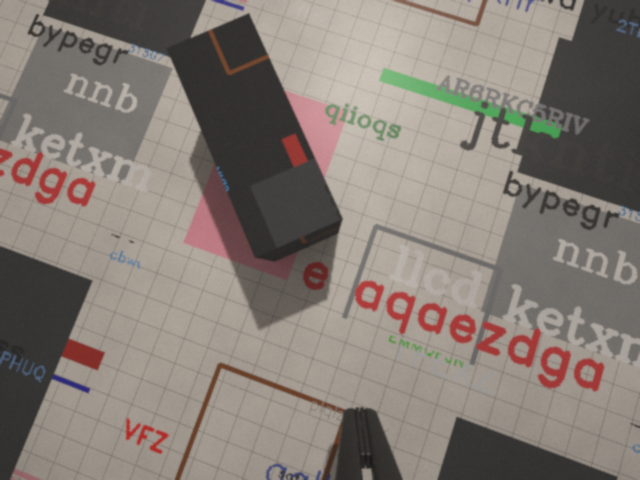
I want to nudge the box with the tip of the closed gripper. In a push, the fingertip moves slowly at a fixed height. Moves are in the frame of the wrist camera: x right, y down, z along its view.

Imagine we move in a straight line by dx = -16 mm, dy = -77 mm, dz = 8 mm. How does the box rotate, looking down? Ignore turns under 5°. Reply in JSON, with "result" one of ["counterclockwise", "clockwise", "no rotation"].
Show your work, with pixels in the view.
The push goes from [359, 413] to [310, 172].
In the view, it goes mostly up.
The center of mass is at [263, 153]. Projected to the push's height, it's at [255, 137].
The push's line passes right of the center of mass.
Pushing up, right of the center of mass, turns it counterclockwise.
Answer: {"result": "counterclockwise"}
